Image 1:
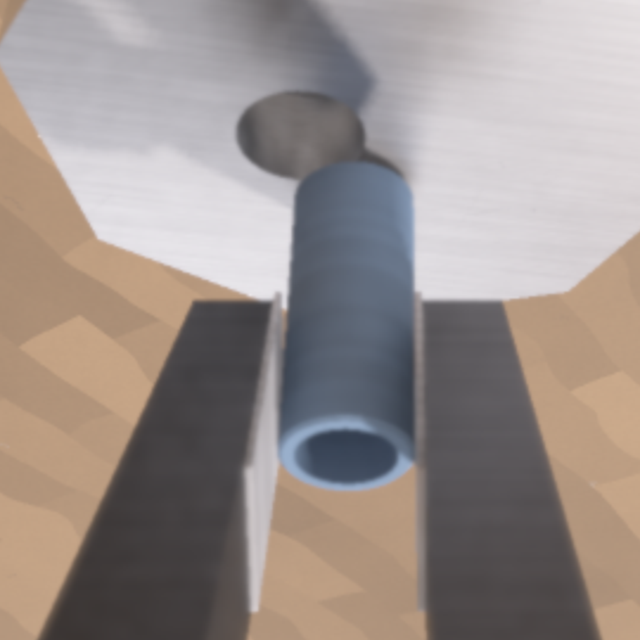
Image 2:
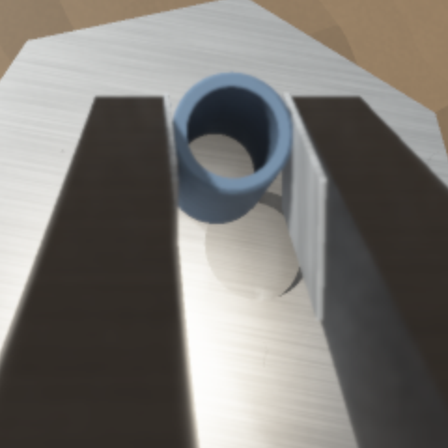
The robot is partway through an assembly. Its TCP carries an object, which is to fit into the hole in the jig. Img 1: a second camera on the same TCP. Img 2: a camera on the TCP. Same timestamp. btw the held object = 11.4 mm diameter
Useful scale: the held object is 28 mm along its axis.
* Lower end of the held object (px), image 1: [354, 202]
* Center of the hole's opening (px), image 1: [300, 136]
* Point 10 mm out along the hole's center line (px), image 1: [295, 220]
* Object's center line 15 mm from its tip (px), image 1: [350, 331]
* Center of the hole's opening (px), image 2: [258, 244]
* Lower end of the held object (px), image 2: [215, 172]
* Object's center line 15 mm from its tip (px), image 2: [223, 152]
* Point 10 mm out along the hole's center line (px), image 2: [266, 236]
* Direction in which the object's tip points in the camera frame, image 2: [0.00, 0.31, 0.95]
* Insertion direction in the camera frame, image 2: [0.00, 0.31, 0.95]
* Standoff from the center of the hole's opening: 1 mm
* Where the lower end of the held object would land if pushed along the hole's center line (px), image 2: [214, 173]
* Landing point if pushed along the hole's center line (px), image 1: [354, 192]
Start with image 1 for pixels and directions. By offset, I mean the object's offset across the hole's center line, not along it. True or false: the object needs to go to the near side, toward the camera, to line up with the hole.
True
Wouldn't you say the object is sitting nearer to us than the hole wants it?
No
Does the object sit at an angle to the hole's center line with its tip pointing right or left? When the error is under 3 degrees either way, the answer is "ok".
ok
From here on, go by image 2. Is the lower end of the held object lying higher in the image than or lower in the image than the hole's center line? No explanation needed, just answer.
Higher
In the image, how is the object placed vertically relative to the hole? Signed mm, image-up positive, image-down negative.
+8 mm
